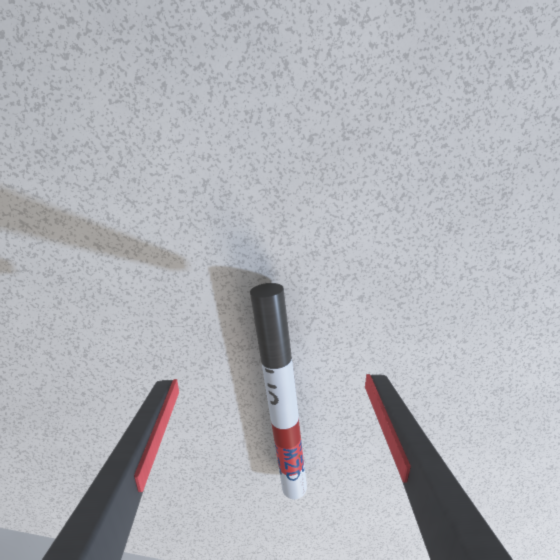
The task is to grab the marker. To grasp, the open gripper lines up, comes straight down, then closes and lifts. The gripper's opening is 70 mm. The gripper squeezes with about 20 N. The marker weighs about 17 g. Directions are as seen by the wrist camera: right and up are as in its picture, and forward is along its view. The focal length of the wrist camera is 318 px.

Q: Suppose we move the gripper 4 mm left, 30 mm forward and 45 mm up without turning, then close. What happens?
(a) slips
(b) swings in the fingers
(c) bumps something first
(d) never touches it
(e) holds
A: d
